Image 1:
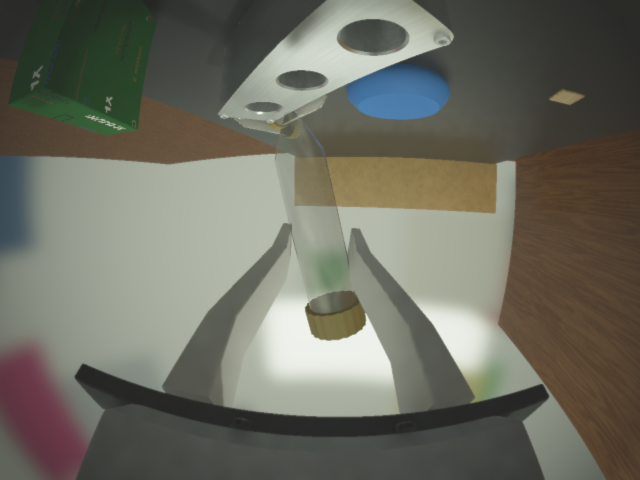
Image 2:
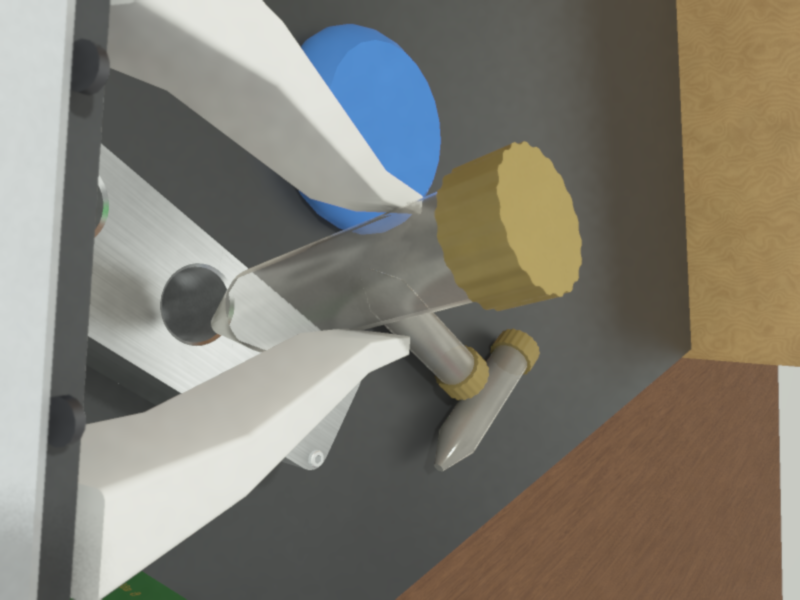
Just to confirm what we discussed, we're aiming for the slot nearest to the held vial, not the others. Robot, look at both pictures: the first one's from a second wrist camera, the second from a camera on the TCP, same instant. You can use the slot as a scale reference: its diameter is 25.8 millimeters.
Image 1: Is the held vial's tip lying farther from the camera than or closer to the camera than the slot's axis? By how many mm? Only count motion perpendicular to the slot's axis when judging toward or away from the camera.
4.5 mm closer

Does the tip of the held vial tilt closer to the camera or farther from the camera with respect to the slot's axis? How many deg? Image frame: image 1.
1° farther

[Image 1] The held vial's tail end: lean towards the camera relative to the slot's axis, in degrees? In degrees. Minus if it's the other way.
+1

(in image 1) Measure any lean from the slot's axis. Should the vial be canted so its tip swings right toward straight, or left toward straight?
Right

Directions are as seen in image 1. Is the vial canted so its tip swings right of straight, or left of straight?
Left

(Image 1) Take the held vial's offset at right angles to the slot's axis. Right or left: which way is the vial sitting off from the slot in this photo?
left

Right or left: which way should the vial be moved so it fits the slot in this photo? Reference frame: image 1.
right
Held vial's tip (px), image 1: (289, 113)
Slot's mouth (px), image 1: (302, 81)
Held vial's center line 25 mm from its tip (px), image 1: (300, 160)
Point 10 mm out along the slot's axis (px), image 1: (301, 97)
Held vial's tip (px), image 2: (220, 324)
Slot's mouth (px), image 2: (199, 304)
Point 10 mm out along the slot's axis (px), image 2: (215, 305)
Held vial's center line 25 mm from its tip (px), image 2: (268, 308)
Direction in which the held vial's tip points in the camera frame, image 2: [-0.73, 0.21, 0.65]
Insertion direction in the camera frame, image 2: [-0.75, -0.02, 0.66]
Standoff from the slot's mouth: 20.4 mm
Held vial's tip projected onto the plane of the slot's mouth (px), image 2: (185, 321)
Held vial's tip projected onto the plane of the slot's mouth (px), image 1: (290, 77)

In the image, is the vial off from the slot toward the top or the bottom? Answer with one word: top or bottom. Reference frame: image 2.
bottom

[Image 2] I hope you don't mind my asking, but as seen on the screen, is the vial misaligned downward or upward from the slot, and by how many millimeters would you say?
Downward, 5.9 mm
